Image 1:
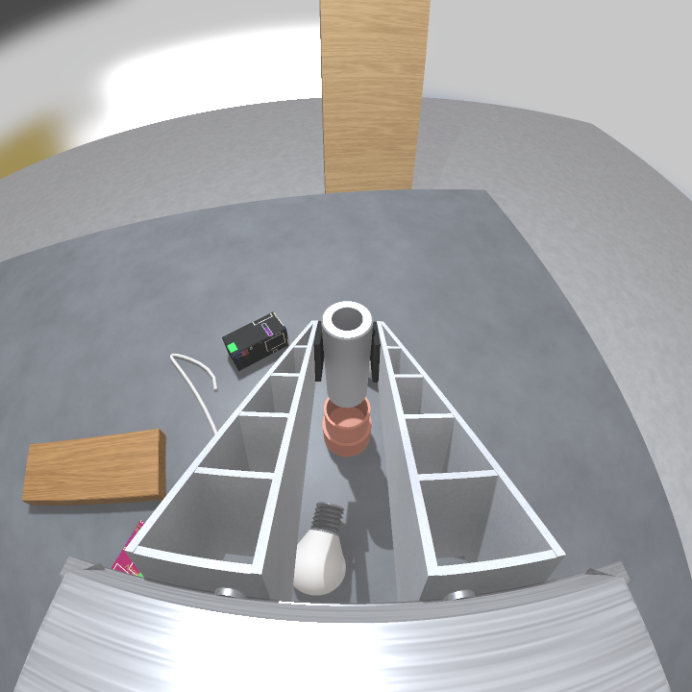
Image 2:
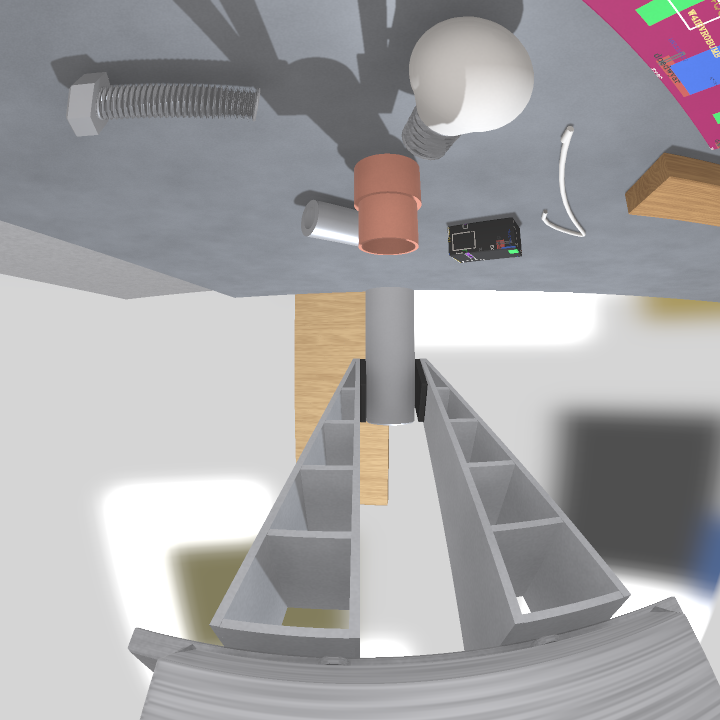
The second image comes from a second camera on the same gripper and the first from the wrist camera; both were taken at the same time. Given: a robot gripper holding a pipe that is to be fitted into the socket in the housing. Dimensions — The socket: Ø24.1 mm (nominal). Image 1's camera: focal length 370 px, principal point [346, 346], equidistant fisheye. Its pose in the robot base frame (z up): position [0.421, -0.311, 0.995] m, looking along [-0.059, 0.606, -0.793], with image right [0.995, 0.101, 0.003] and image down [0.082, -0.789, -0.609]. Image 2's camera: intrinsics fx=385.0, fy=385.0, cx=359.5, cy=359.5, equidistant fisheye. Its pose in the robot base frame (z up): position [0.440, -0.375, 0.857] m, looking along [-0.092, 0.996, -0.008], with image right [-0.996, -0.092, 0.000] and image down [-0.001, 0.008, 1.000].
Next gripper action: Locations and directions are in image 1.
It's lined up and straight, so push it straight in.
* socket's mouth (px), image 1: [347, 408]
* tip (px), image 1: [347, 390]
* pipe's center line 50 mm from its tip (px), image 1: [347, 329]
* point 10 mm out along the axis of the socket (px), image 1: [347, 399]
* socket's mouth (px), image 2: [388, 246]
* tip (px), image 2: [389, 291]
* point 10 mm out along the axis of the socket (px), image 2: [388, 268]
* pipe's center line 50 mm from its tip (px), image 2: [390, 406]
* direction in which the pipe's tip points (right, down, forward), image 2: [0.00, -1.00, 0.01]
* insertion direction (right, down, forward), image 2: [0.00, -1.00, 0.01]
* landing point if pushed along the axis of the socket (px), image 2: [389, 247]
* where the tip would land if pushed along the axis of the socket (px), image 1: [346, 408]

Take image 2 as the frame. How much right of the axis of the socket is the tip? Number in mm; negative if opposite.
0.2

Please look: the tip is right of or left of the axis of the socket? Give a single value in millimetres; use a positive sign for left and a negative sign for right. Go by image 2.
-0.2
